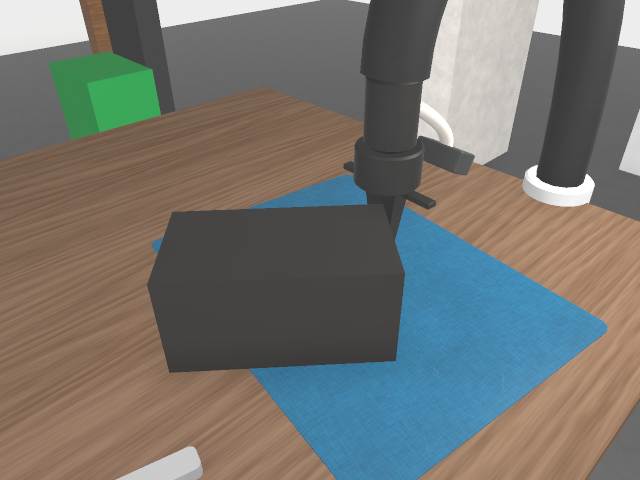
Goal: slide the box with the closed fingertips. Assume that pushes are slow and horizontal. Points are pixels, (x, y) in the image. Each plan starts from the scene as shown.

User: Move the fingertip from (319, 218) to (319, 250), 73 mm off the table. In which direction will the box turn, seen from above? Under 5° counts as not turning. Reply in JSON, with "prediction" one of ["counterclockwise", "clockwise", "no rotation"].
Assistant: {"prediction": "clockwise"}

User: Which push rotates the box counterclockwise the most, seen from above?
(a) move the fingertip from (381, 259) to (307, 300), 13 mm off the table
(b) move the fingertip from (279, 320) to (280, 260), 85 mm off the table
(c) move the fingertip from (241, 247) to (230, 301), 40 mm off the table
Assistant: (c)

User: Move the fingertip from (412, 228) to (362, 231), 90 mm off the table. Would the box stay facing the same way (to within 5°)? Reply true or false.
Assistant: true

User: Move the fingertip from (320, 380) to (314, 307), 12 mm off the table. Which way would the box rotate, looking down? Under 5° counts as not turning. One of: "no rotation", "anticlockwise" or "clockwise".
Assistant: anticlockwise

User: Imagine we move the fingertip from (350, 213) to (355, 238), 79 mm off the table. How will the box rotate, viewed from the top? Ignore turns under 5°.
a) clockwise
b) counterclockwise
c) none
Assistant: a

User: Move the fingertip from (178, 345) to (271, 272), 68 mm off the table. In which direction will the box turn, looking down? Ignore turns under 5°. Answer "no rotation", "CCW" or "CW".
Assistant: CW

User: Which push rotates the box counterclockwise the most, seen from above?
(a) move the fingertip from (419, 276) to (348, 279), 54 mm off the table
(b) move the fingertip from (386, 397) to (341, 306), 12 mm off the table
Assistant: (b)
